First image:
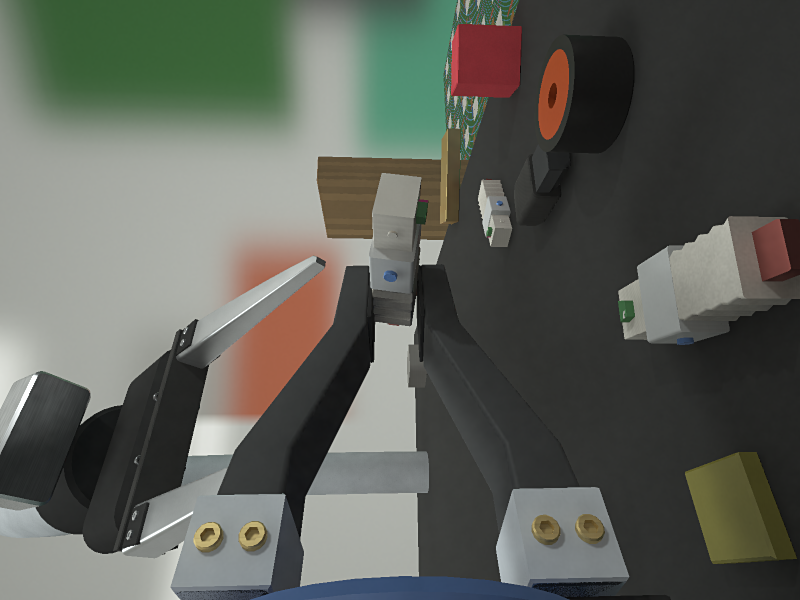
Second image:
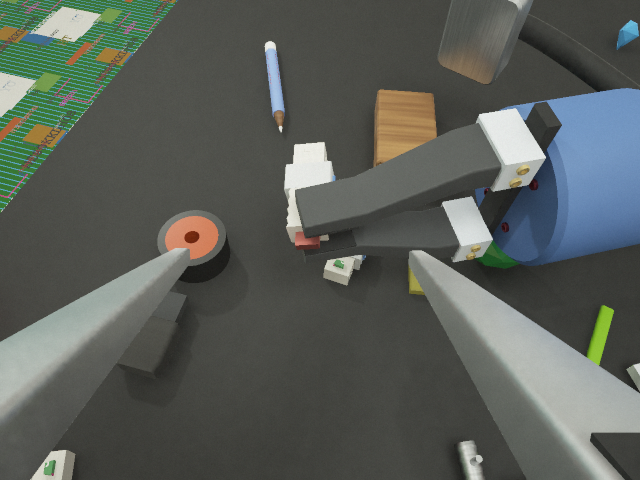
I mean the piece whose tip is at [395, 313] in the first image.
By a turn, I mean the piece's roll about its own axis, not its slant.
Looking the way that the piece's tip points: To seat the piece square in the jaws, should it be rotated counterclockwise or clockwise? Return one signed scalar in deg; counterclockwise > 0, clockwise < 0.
+9
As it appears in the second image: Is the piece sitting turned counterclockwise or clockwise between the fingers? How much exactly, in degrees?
Counterclockwise, 9 degrees
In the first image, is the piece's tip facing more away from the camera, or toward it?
Away
